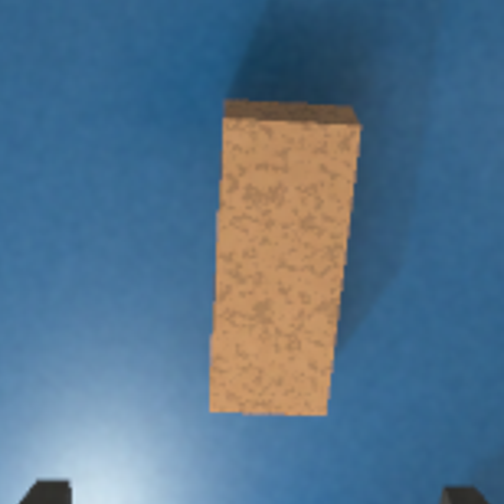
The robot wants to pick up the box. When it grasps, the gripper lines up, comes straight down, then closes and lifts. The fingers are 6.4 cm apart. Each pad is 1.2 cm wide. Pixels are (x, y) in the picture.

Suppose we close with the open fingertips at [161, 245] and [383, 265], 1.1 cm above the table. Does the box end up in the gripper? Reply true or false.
true
